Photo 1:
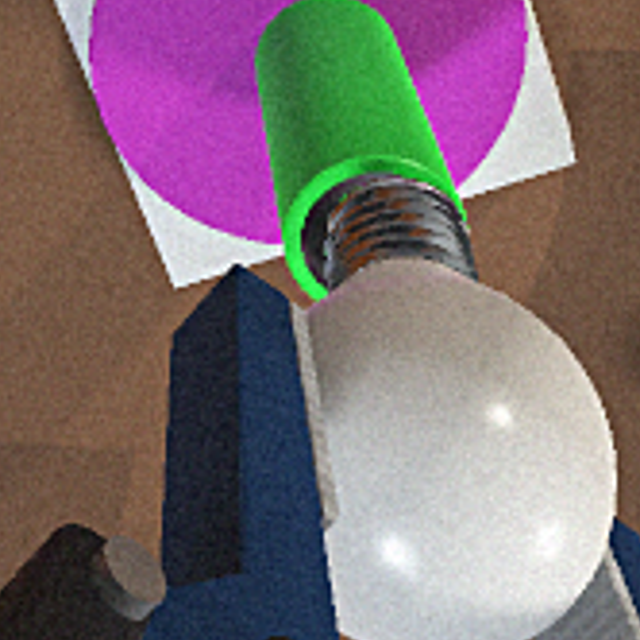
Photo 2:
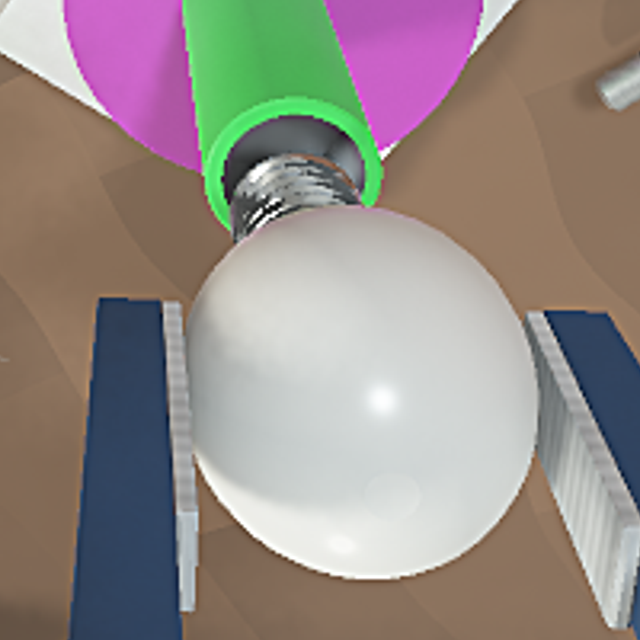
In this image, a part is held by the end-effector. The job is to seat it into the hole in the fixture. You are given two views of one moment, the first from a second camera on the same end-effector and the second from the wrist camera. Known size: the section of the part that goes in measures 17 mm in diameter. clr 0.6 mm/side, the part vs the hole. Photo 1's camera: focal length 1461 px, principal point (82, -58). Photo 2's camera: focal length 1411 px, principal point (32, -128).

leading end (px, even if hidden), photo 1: (395, 234)
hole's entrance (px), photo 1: (375, 239)
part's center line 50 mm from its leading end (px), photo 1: (435, 558)
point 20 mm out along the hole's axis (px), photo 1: (401, 334)
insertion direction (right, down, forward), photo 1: [0.05, -0.32, 0.95]
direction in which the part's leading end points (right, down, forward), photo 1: [0.13, -0.38, 0.91]
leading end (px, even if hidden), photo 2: (294, 211)
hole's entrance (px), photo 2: (293, 178)
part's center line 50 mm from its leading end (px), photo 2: (380, 461)
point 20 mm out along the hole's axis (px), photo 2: (316, 270)
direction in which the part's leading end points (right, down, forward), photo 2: [0.03, -0.22, 0.98]
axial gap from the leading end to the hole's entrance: 3 mm
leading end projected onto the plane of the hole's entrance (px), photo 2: (291, 199)
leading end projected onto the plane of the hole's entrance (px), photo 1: (392, 222)

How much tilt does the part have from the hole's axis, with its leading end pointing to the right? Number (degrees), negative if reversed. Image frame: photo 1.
6

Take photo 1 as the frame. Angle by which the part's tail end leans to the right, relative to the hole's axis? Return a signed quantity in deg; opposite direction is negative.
-6

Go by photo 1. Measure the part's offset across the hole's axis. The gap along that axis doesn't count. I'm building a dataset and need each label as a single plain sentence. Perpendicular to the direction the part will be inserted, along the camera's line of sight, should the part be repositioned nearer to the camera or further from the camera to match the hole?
It should be repositioned further from the camera.

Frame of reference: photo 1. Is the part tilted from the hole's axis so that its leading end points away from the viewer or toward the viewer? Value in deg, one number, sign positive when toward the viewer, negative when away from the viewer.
3

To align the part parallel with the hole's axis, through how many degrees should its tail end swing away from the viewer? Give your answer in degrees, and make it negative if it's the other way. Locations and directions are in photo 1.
-3

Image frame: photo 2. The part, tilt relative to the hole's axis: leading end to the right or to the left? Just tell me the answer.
left
